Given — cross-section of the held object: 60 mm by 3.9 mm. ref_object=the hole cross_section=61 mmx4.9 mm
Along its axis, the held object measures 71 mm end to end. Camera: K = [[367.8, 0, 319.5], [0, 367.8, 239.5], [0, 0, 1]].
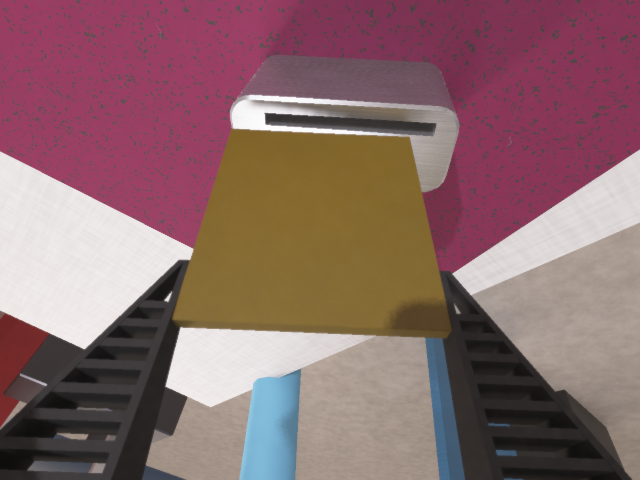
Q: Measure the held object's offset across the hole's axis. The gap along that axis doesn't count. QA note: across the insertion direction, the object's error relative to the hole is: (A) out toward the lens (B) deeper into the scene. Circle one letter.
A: B
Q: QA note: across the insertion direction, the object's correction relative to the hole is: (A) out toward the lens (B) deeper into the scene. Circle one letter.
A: A
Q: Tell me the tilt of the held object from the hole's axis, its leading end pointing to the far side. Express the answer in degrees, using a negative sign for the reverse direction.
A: -7
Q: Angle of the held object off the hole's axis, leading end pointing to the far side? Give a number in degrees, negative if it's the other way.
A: -7
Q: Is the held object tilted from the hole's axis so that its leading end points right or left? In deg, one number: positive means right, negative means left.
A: -6
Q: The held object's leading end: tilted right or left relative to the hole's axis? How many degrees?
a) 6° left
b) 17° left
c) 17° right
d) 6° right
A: a
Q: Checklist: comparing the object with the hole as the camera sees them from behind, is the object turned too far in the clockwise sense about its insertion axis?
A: Yes
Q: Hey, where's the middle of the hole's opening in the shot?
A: (348, 124)
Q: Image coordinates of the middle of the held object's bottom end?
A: (320, 137)
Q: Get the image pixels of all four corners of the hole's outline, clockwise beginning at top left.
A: (264, 112), (436, 123), (433, 136), (265, 125)
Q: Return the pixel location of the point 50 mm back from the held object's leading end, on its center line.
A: (315, 253)
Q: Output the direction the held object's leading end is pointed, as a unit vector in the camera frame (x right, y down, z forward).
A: [0.03, -0.77, 0.64]
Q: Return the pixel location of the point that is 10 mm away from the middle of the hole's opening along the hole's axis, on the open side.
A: (346, 137)
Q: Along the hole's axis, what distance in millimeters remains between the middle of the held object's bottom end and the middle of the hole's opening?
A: 9.9 mm
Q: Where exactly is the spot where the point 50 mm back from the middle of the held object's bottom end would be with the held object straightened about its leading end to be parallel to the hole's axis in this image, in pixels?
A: (295, 233)
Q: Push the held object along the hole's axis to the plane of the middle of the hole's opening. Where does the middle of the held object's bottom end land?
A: (323, 124)
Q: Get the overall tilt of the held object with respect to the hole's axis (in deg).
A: 9°
